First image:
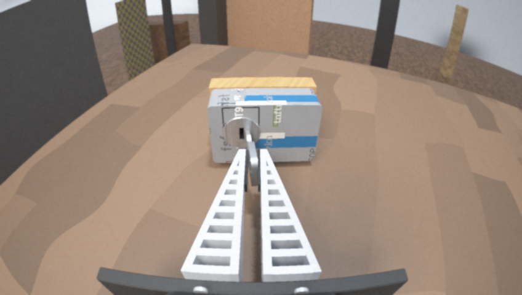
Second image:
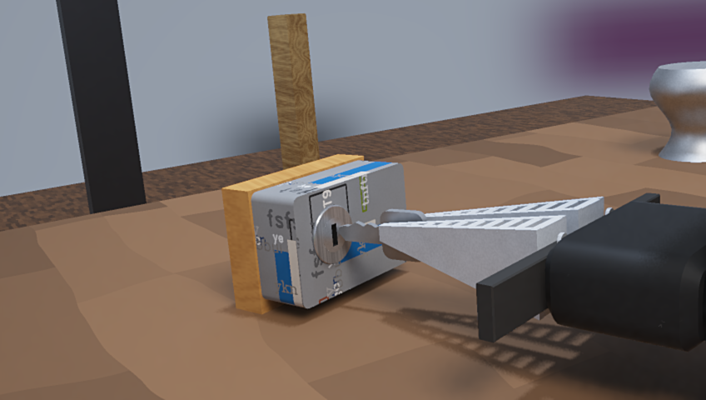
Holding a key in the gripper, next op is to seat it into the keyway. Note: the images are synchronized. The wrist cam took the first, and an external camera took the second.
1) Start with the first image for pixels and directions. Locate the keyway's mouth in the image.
(241, 133)

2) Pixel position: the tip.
(247, 132)

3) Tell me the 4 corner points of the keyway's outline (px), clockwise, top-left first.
(238, 127), (243, 127), (244, 139), (239, 139)

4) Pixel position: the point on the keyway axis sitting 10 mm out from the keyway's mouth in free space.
(241, 142)

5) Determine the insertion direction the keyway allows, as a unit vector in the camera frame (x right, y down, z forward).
[-0.03, -0.62, 0.79]

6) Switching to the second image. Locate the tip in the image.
(340, 229)

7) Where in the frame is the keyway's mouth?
(334, 234)

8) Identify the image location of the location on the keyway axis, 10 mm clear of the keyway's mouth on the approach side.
(352, 237)

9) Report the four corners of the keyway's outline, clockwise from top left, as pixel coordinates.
(331, 224), (336, 222), (338, 244), (333, 246)

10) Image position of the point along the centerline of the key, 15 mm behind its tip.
(370, 232)

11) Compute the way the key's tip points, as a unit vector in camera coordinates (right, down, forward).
[-0.82, -0.05, 0.57]

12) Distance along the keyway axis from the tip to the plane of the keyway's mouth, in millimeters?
0.3 mm

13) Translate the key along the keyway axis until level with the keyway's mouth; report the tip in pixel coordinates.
(340, 229)

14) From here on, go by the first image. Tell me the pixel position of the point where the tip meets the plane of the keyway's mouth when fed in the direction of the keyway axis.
(247, 131)

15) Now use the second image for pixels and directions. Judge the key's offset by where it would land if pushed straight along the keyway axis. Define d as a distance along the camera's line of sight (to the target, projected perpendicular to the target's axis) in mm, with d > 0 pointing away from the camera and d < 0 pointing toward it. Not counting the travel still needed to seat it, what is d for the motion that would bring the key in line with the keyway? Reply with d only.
-3.1

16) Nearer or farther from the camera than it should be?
farther

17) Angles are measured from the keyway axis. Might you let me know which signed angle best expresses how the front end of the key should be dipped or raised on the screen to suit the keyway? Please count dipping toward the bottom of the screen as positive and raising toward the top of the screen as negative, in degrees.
-2°

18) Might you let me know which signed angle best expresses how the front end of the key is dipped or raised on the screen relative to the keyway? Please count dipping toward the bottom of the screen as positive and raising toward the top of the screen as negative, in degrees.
+2°

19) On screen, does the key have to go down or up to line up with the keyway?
Down

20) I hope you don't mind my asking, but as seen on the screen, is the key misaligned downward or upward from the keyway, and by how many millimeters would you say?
Upward, 2.6 mm

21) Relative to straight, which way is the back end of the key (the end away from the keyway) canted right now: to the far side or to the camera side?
Far side

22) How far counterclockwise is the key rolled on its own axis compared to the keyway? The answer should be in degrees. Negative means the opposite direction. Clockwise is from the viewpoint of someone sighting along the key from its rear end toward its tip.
0
